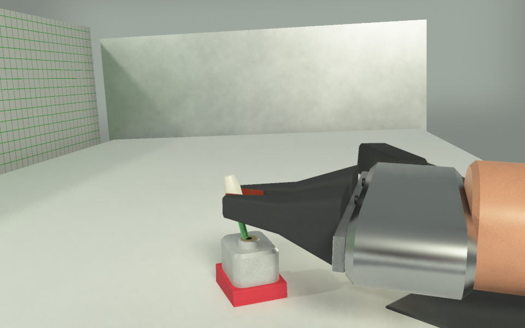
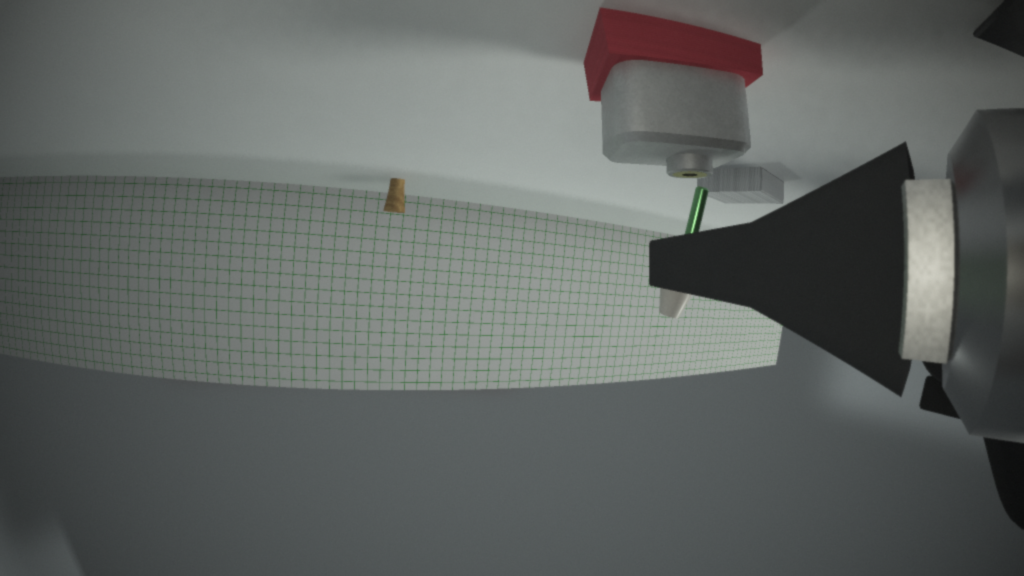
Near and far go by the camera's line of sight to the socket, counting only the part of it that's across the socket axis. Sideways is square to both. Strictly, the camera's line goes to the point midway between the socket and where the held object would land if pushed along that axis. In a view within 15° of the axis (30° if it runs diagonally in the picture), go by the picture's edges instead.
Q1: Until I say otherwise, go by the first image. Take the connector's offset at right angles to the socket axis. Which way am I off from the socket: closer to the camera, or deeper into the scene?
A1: Closer to the camera.
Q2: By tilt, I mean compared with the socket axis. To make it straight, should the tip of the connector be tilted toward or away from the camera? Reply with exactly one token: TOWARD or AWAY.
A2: AWAY
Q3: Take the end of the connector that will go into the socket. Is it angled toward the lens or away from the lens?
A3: Toward the lens
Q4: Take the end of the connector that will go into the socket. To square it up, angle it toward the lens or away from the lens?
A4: Away from the lens
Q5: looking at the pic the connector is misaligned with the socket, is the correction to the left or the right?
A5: to the right
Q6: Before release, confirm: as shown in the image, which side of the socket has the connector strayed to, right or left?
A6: Left
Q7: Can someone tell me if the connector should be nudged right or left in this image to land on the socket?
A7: It should be nudged right.
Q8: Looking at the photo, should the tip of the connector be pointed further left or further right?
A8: It should be pointed further left.
